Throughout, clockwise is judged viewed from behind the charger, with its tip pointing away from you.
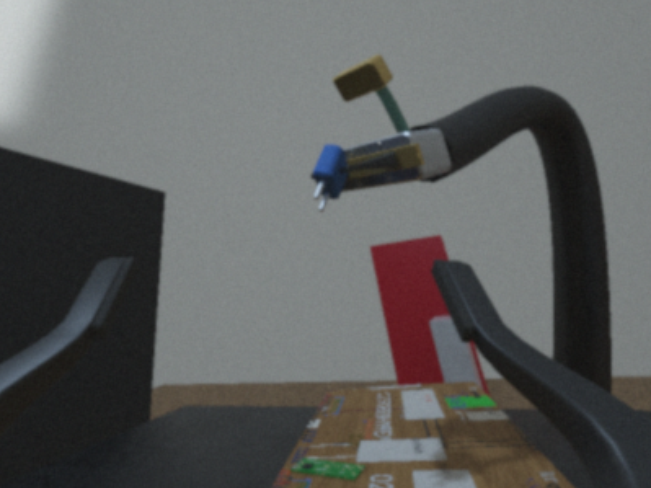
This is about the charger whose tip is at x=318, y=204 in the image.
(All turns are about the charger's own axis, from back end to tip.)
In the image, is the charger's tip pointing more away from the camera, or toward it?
Toward
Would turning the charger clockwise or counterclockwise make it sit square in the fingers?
Clockwise
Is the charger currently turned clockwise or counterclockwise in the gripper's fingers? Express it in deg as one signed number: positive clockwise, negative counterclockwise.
-32
